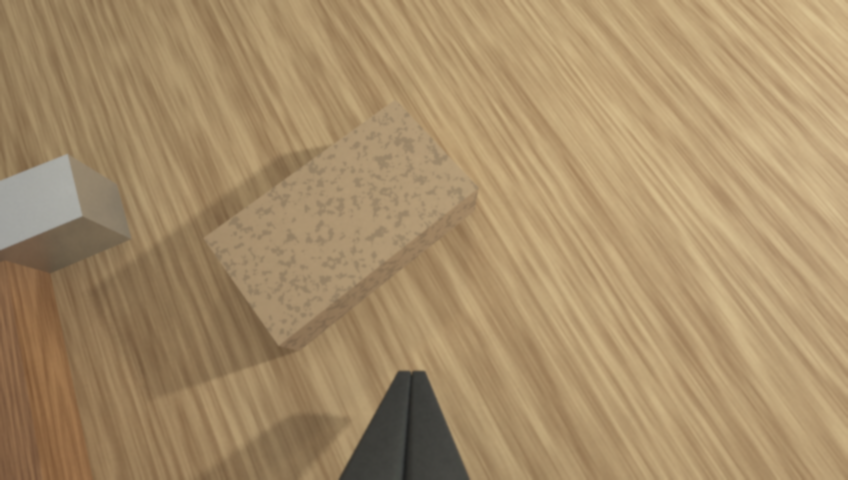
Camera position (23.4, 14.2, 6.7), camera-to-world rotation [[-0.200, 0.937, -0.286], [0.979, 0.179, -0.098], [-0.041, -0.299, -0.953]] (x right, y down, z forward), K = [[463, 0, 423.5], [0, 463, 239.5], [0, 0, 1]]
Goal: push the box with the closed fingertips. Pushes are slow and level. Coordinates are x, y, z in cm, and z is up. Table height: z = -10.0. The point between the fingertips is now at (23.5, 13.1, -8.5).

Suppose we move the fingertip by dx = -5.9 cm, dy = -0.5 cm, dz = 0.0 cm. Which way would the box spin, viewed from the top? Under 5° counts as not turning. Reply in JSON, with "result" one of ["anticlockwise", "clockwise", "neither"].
{"result": "anticlockwise"}

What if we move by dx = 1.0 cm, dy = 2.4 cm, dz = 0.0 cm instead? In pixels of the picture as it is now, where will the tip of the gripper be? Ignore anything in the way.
(480, 429)

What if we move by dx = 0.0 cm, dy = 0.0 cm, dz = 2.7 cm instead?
(405, 378)

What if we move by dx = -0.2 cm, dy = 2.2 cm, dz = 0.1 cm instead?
(482, 386)
